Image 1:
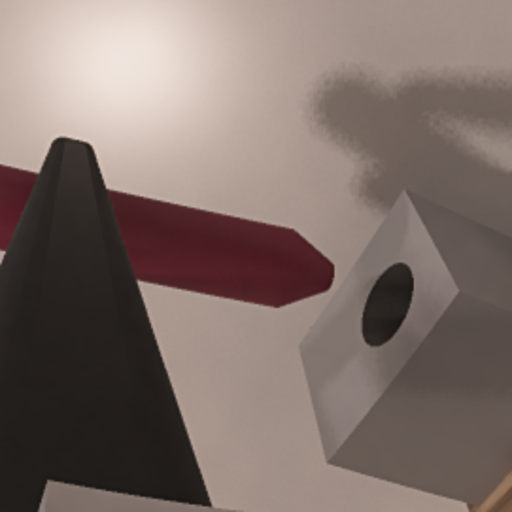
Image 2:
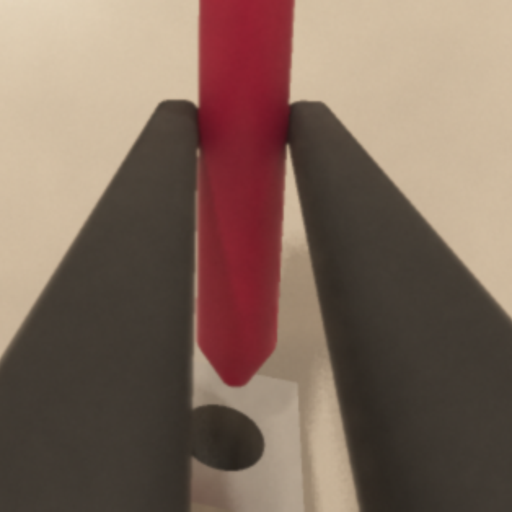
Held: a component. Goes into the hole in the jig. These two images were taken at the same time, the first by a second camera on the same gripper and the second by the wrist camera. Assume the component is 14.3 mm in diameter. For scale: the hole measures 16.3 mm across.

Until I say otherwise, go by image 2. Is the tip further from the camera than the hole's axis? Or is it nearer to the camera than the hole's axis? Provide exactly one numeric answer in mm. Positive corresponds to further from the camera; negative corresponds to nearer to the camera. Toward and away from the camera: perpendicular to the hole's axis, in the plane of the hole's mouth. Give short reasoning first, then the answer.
Image 2: tip at (235, 377), hole at (222, 436)
Image 1: tip at (328, 276), hole at (386, 304)
Let g be the gap along the axis, d the offset away from image 2's camera, and s the offset to the right in image 2
s ≈ -0.5 mm
In image 2 it looks 10.4 mm out along the axis: 0.73 g + 0.68 d = 10.4
In image 1 it looks -0.8 mm across the axis (down is positive): -0.57 d - 0.82 s = -0.8
Solving: g = 12.3 mm, d = 2.1 mm
Answer: 2.1
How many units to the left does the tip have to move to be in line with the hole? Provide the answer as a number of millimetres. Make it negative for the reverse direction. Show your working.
Tip at (235, 377), hole at (222, 436)
Gap along the axis ≈ 12.2 mm
Pushed straight in, it lands at (221, 427)
Its miss has a component of 2.8 px to the left
Scale that way ≈ 5.38 px/mm
Offset = 2.8 / 5.38 = 0.5 mm
Answer: -0.5
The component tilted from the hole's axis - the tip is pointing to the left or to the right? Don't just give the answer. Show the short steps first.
Tip at (235, 377)
50 mm back along its center line: (242, 127)
If it were straight, that would be at (303, 133)
The difference has a component of 59.4 px to the left
At about 6.31 px/mm, that's 59.4 / 6.31 = 9.4 mm
Its back end leans asin(9.4 / 50) = 11° that way, so its tip points to the right
Answer: Right
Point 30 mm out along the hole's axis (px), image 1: (244, 247)
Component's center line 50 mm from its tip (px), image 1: (54, 219)
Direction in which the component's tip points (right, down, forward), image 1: [0.97, 0.23, 0.08]
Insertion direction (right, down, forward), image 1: [0.91, 0.40, 0.14]
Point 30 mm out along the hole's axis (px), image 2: (258, 305)
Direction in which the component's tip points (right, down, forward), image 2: [-0.01, 0.92, 0.40]
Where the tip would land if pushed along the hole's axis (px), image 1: (383, 298)
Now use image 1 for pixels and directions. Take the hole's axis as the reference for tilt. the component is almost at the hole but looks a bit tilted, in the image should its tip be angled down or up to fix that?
its tip should be angled down.
